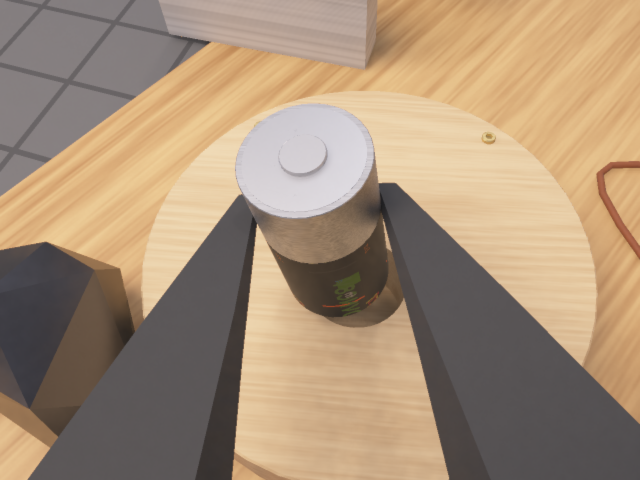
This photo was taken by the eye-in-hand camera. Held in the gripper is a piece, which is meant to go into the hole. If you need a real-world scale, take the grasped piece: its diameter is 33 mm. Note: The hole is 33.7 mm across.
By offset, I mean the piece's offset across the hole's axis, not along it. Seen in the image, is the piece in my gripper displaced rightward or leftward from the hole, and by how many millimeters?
Leftward, 6.2 mm
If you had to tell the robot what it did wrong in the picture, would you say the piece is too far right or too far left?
I'd say it's too far left.
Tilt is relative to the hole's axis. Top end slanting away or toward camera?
toward
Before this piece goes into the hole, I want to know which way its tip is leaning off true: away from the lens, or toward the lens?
Away from the lens
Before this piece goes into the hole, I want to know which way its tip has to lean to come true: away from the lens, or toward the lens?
Toward the lens
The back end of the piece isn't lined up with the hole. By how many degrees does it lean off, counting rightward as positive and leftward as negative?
-7°
